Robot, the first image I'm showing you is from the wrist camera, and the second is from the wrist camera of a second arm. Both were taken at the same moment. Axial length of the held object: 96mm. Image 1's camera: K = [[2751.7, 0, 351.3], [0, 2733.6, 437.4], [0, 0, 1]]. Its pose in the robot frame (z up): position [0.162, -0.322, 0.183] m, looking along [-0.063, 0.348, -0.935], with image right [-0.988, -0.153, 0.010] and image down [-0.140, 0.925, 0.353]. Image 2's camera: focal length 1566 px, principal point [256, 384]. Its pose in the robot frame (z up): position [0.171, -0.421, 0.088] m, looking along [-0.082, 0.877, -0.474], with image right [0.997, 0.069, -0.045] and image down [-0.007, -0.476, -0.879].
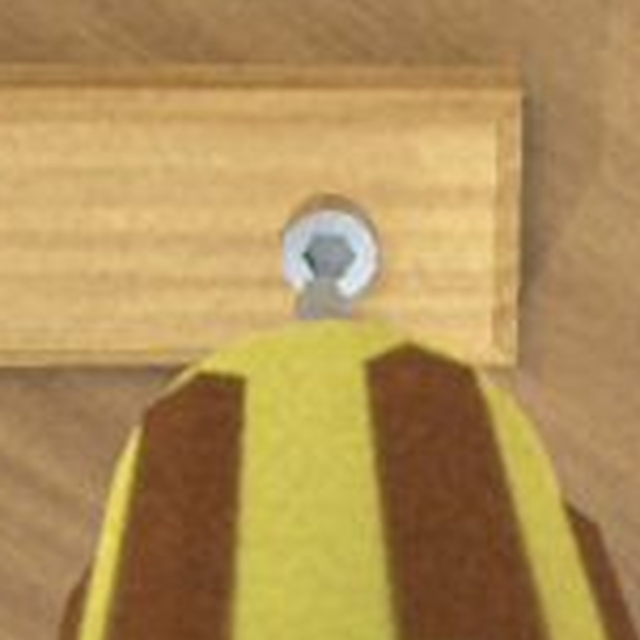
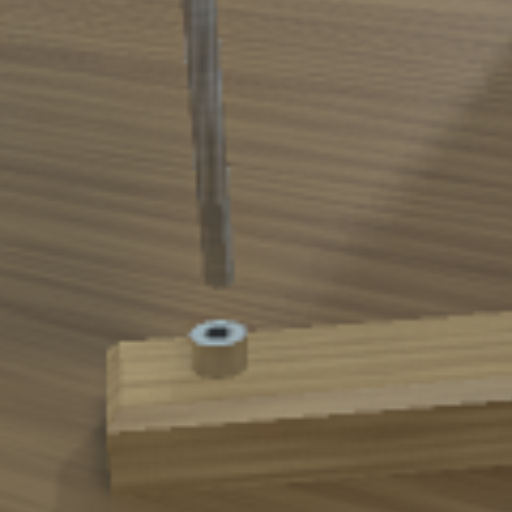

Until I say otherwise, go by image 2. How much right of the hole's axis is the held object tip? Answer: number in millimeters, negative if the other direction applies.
0
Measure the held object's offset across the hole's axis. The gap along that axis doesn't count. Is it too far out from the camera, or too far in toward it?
Too far out from the camera, 1 mm.
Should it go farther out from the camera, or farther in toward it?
Farther in toward the camera, 1 mm.
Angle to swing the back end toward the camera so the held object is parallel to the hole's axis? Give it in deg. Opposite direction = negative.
-4.6
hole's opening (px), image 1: [329, 256]
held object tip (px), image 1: [321, 299]
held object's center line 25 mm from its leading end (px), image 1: [326, 404]
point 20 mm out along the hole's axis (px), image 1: [329, 357]
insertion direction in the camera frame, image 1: [-0.01, -0.35, 0.94]
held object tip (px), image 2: [219, 282]
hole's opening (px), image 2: [218, 333]
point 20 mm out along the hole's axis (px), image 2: [207, 156]
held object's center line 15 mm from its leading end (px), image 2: [210, 153]
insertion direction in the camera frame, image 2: [0.05, 0.88, 0.47]
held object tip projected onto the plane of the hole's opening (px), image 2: [222, 327]
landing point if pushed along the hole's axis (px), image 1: [321, 273]
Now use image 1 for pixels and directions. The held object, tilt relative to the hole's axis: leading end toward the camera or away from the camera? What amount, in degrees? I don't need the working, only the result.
away, 4.6°
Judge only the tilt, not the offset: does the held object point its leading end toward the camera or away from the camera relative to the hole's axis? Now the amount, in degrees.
away, 4.6°
